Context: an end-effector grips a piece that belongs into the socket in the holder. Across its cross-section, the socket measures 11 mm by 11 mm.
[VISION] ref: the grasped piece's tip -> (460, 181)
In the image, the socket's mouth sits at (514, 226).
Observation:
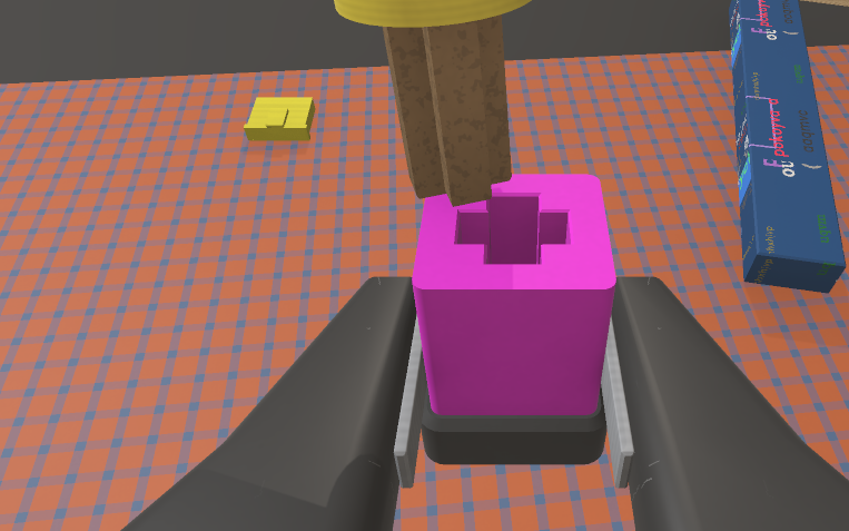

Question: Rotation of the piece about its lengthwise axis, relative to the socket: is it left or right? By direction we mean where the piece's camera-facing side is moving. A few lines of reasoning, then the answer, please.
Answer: Across its leading end, its midline runs from (416, 190) to (504, 172)
Matched to the socket, that would run from (415, 183) to (506, 178)
So it's rolled about 17° right
Final answer: Right
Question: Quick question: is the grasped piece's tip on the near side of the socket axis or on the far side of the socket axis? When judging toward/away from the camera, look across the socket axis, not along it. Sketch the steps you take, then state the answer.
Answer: Leading end at (460, 181), socket at (514, 226)
Gap along the axis ≈ 1.6 mm
Pushed straight in, it lands at (461, 193)
Its miss has a component of 33.8 px to the far side
Scale that way ≈ 5.79 px/mm
Offset = 33.8 / 5.79 = 5.8 mm
Final answer: Far side
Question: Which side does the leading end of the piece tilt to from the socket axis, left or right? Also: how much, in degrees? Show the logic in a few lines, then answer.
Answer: Leading end at (460, 181)
10 mm back along its center line: (448, 85)
If it were straight, that would be at (454, 88)
The difference has a component of 5.5 px left
At about 10.8 px/mm, that's 5.5 / 10.8 = 0.5 mm
Its back end leans asin(0.5 / 10) = 3° that way, so its leading end points right
Final answer: Right, 3°
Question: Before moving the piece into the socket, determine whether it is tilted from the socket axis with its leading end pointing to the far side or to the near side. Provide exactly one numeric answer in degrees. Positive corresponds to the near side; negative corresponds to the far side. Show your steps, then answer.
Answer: Leading end at (460, 181)
10 mm back along its center line: (448, 85)
If it were straight, that would be at (454, 88)
The difference has a component of 3.8 px to the far side
At about 4.96 px/mm, that's 3.8 / 4.96 = 0.8 mm
Its back end leans asin(0.8 / 10) = 5° that way, so its leading end points to the near side
Final answer: 5
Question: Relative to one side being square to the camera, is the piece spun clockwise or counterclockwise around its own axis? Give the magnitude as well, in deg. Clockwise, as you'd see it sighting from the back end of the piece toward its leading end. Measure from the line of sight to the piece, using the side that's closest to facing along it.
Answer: Counterclockwise, 10°
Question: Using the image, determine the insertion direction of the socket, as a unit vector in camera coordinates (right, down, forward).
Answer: [0.00, 0.70, 0.72]
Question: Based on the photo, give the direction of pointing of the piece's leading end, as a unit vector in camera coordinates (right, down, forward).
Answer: [0.06, 0.75, 0.66]
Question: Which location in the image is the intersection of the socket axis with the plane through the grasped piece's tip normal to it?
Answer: (514, 213)
